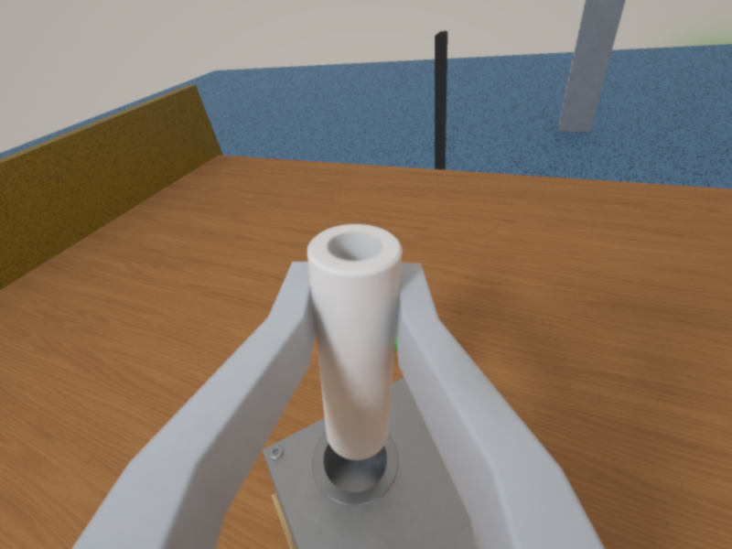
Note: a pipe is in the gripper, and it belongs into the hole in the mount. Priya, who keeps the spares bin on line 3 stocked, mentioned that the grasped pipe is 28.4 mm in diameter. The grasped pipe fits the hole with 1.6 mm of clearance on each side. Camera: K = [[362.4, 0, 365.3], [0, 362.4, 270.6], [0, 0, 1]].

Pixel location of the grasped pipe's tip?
(357, 428)
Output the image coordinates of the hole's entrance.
(355, 457)
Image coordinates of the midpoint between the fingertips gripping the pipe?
(356, 286)
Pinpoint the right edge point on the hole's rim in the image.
(387, 456)
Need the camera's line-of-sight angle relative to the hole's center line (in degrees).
27
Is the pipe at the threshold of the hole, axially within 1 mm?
No
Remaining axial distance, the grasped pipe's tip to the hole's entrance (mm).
24.3 mm
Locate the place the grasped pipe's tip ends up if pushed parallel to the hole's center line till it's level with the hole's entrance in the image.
(357, 456)
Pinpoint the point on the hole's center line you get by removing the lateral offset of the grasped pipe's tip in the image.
(354, 430)
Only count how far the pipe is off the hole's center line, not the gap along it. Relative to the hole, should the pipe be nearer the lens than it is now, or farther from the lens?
Nearer
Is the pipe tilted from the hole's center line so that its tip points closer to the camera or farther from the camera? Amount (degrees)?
0 degrees
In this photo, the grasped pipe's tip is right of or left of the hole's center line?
Right
